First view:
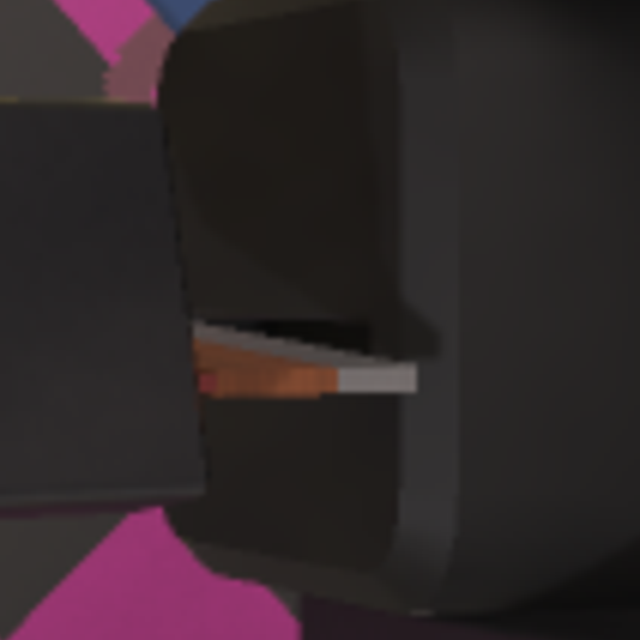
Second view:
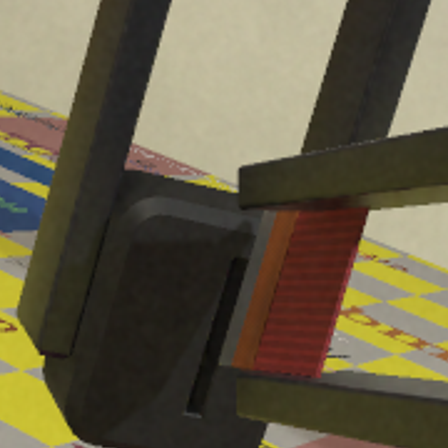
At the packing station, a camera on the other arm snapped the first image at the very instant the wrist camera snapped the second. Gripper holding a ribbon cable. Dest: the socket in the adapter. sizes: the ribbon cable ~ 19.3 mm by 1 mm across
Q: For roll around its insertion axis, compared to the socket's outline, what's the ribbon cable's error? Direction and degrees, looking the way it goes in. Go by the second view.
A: Clockwise 7°

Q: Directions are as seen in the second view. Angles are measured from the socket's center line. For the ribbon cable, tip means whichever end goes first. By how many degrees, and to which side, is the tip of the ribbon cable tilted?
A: 5° to the left

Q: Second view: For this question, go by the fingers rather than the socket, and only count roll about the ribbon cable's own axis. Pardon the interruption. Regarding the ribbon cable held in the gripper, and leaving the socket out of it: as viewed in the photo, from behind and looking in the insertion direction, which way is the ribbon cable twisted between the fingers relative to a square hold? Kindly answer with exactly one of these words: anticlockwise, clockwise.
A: clockwise

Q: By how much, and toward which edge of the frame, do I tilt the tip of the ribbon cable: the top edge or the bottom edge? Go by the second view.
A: 17° toward the top edge

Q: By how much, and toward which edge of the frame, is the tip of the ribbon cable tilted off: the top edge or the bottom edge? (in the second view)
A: 17° toward the bottom edge

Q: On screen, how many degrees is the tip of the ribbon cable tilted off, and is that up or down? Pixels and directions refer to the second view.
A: 17°, down

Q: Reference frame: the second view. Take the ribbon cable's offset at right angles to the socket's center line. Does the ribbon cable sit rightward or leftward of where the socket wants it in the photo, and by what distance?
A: Rightward, 2.1 mm

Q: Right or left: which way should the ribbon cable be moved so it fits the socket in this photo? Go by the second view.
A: left

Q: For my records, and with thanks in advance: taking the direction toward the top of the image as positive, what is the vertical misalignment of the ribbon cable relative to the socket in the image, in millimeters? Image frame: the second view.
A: +7.5 mm
